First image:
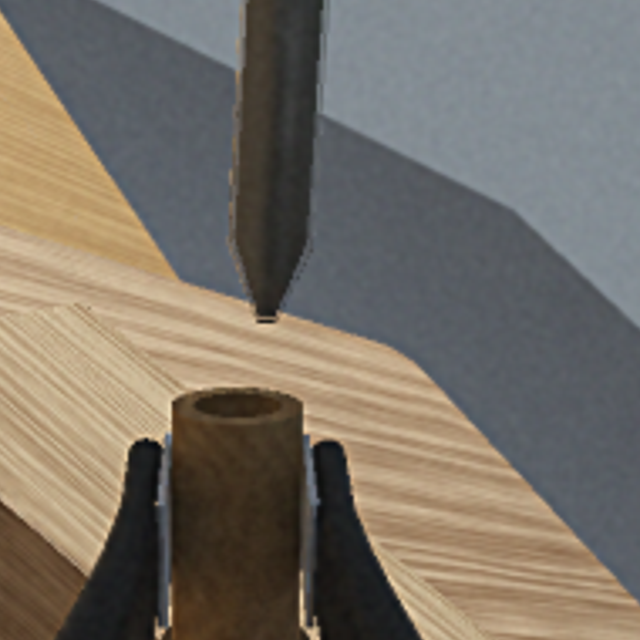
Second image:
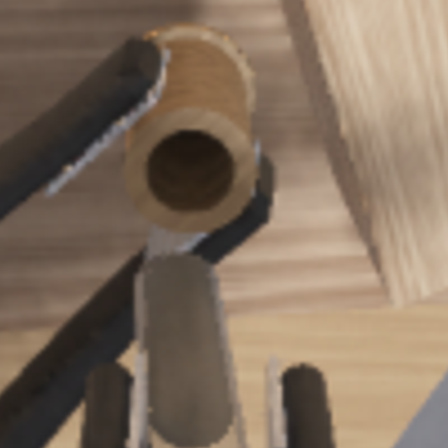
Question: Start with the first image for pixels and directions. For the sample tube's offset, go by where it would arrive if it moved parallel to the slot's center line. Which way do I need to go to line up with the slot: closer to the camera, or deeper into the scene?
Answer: Deeper into the scene.
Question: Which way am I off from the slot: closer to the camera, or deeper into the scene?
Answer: Closer to the camera.
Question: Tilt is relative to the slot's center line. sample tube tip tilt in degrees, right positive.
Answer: -3
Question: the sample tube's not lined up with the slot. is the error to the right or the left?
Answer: to the right
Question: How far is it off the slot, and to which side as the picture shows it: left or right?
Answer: 3.5 mm to the right
